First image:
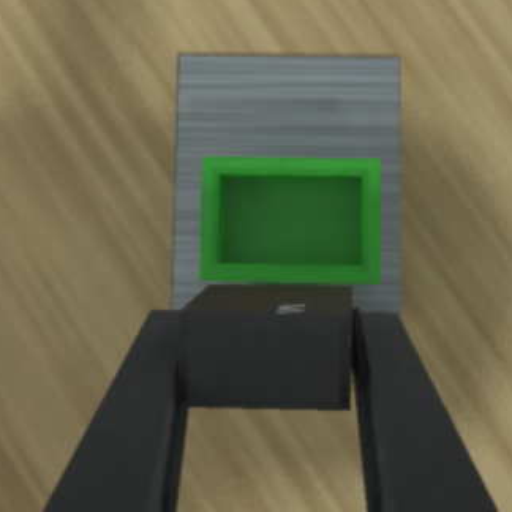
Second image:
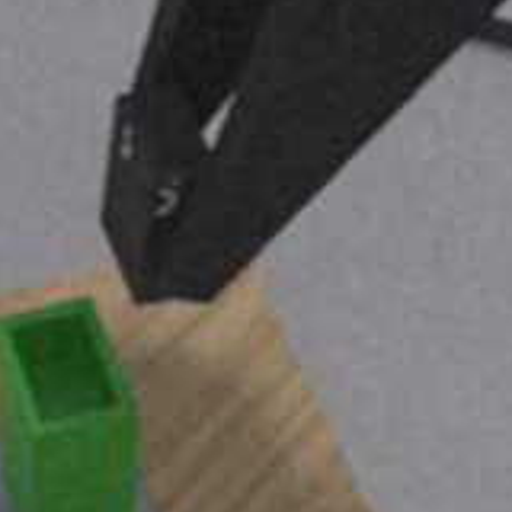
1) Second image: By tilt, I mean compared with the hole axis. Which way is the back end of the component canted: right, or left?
It's canted right.
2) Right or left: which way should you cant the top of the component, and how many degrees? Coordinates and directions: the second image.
Left, 6 degrees
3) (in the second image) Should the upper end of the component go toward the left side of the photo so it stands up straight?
Yes
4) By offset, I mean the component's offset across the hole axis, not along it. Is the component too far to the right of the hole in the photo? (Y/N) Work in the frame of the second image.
Y
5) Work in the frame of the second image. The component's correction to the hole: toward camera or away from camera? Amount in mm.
Toward camera, 3 mm.
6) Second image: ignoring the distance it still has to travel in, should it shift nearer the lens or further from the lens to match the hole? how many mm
nearer the lens, 3 mm
